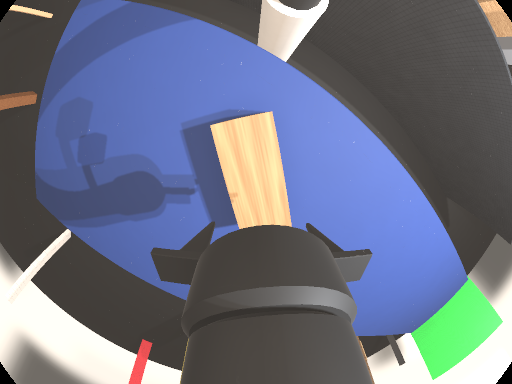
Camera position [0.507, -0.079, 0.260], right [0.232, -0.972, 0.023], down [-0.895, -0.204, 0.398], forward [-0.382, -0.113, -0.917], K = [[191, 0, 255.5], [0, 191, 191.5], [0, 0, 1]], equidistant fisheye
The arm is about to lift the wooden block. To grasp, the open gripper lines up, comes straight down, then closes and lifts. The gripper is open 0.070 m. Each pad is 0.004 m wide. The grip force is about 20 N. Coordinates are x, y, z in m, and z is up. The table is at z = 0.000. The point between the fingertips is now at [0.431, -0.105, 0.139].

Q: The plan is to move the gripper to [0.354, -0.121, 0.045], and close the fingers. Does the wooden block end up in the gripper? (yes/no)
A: no

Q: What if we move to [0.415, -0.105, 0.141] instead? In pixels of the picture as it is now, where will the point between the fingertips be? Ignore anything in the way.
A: [256, 242]

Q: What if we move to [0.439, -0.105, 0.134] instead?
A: [263, 212]

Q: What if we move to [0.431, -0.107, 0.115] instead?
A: [262, 210]

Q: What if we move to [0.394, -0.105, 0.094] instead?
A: [250, 229]

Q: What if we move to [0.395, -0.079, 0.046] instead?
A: [231, 203]

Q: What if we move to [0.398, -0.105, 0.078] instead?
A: [251, 218]

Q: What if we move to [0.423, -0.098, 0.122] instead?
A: [250, 219]

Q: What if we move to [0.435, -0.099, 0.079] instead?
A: [254, 187]
